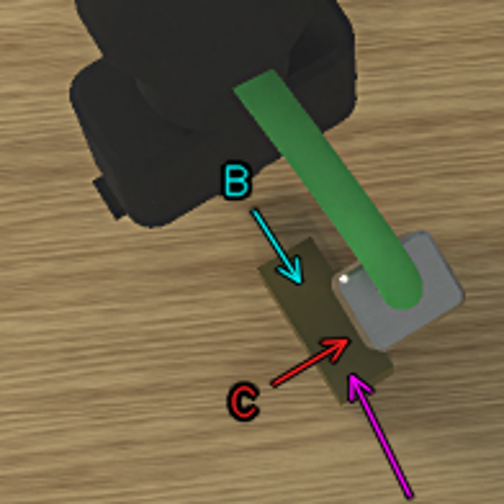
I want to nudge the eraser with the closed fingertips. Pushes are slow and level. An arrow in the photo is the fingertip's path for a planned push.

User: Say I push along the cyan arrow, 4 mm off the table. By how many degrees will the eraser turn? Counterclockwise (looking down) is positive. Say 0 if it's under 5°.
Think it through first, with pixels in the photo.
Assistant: The push goes from (254, 211) to (299, 281).
In the photo, it goes mostly down.
The center of mass is at (325, 321).
The push's line passes through the center of mass.
Pushing down, through the center of mass, slides it with almost no turn.
Answer: 0
